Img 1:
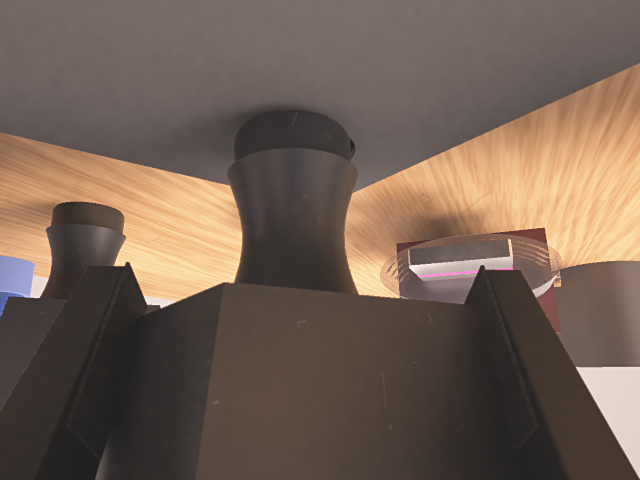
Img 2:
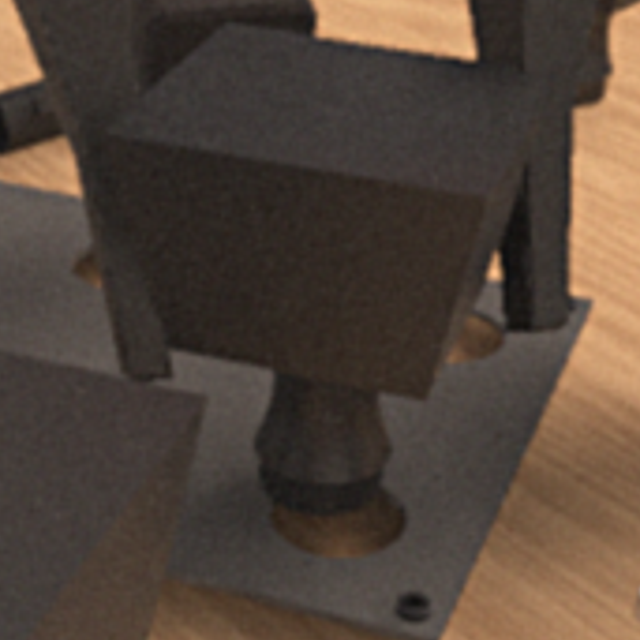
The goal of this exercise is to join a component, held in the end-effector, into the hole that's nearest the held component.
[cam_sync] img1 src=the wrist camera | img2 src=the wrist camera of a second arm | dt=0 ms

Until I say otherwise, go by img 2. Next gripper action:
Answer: Move the component 3.4 mm right and 7.4 mm to the near side. Then slide it straight in.
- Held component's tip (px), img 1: [292, 139]
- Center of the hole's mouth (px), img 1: [298, 152]
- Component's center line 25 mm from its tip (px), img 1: [293, 271]
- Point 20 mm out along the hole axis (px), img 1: [298, 247]
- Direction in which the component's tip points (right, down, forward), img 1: [-0.02, -0.96, 0.29]
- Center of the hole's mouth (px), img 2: [338, 515]
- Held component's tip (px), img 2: [320, 482]
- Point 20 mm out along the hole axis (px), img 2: [344, 416]
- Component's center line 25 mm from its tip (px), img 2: [327, 355]
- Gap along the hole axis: 1.5 mm
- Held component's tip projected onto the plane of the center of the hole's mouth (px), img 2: [320, 489]
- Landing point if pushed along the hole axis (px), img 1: [292, 132]
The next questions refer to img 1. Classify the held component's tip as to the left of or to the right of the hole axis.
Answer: Left
